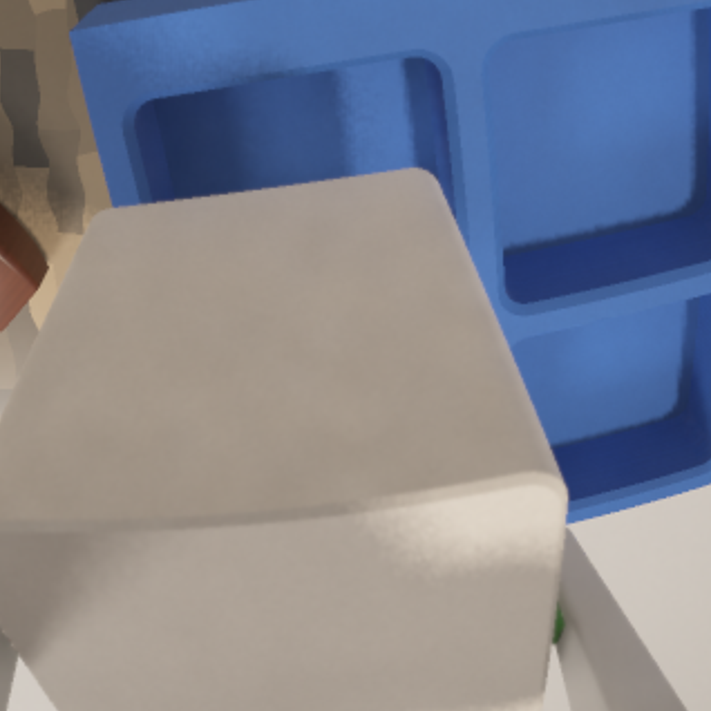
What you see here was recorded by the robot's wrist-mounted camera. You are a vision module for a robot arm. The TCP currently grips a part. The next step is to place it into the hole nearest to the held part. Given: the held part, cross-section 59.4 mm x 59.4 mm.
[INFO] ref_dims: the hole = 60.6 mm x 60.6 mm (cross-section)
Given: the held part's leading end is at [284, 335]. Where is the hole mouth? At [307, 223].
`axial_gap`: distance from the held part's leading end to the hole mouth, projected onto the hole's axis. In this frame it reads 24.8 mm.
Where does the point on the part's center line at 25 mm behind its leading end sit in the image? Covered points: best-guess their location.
[284, 426]

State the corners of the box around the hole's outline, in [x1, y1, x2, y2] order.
[126, 55, 466, 361]

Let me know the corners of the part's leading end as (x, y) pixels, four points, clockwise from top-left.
[89, 213], [432, 167], [451, 429], [163, 463]

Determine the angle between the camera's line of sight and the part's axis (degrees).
35°

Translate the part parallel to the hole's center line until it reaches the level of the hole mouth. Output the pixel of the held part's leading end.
[283, 267]

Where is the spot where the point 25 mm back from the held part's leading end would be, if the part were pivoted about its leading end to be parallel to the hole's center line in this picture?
[284, 426]

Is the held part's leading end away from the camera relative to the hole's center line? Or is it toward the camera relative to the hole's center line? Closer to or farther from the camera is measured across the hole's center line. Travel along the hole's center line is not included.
Away

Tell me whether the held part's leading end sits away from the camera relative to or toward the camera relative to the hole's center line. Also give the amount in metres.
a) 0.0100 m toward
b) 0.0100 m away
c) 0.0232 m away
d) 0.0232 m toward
b

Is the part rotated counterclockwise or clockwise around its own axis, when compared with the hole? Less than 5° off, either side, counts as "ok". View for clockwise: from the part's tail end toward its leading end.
ok

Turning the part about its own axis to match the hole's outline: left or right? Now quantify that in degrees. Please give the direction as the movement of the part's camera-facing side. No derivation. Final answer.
Left, 1°

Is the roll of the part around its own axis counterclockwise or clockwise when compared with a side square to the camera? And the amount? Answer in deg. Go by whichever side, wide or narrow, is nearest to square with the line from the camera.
Counterclockwise, 8°

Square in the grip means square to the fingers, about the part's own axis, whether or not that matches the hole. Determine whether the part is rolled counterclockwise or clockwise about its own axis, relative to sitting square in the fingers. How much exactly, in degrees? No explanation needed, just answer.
Counterclockwise, 8°

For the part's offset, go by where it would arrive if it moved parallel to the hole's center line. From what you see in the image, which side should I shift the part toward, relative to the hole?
The right

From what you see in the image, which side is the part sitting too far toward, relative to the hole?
The left
